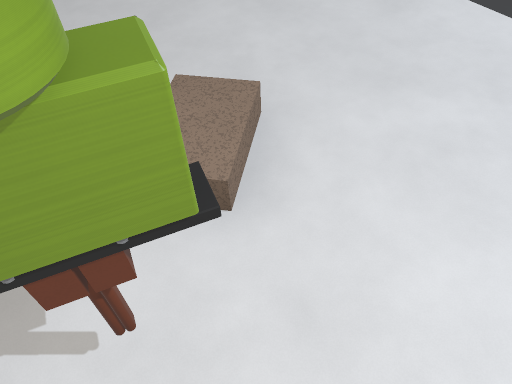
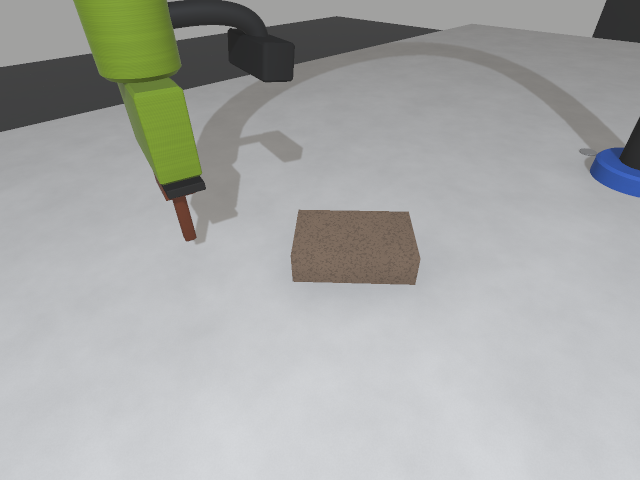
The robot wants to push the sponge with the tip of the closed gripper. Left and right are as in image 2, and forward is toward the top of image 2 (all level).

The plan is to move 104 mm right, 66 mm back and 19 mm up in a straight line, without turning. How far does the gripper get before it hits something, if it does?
All the way
